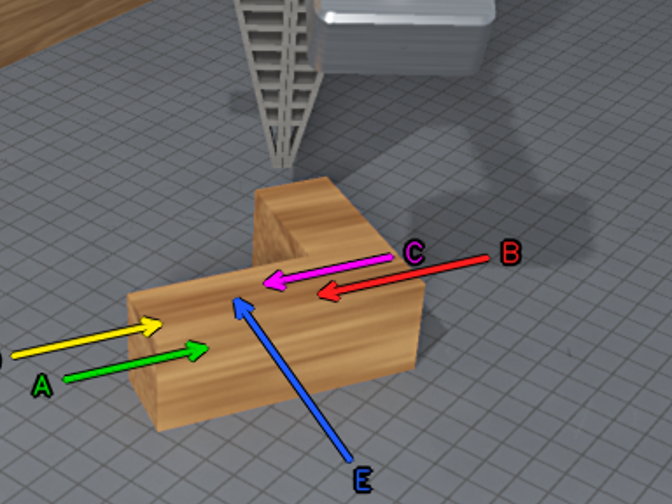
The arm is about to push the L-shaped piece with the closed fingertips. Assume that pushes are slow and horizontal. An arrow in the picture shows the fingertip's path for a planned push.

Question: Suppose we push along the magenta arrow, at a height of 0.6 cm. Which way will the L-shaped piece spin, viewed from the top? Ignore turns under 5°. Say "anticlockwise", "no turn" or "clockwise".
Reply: anticlockwise
